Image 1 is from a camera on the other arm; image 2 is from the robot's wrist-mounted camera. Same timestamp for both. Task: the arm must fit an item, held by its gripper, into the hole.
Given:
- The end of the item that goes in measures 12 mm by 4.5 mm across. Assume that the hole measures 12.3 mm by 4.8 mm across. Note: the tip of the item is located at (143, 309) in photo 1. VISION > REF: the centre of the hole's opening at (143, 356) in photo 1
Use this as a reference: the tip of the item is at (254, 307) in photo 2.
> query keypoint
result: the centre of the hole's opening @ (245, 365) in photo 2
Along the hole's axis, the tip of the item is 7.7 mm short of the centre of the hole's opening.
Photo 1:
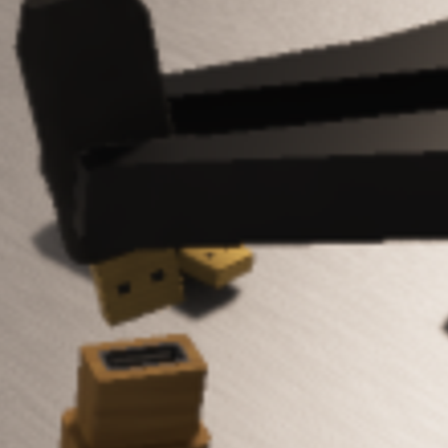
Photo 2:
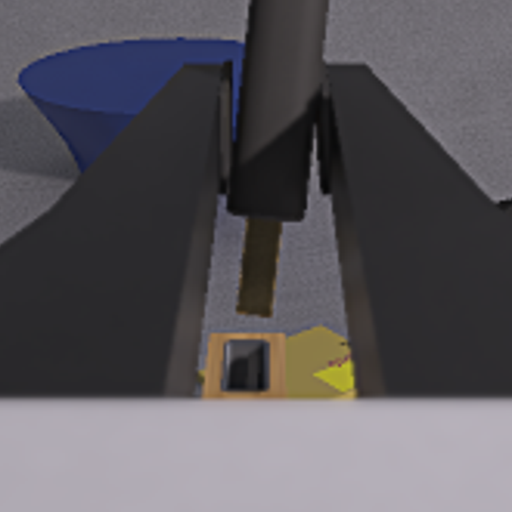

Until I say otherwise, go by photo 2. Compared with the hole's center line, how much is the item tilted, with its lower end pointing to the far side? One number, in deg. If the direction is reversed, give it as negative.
-15
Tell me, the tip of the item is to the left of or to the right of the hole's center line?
right
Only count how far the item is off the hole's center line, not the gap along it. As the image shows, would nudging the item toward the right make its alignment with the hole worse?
Yes
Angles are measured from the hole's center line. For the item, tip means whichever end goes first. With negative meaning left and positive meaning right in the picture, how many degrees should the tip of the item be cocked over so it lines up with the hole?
7°
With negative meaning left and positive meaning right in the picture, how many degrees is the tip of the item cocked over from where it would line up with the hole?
-7°
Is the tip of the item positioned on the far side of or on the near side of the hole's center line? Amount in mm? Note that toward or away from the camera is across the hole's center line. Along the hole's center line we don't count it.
0 mm
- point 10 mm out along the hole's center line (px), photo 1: (150, 299)
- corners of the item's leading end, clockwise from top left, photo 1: (101, 316), (175, 289), (186, 301), (110, 329)
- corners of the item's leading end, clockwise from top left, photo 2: (237, 296), (271, 300), (272, 318), (235, 314)
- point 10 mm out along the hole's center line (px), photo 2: (245, 292)
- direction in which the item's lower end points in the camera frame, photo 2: [-0.11, 0.99, -0.08]
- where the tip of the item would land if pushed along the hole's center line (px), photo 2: (254, 363)
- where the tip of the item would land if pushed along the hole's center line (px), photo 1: (138, 353)
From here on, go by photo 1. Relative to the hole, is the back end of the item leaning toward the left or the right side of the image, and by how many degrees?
Toward the left side, 16 degrees
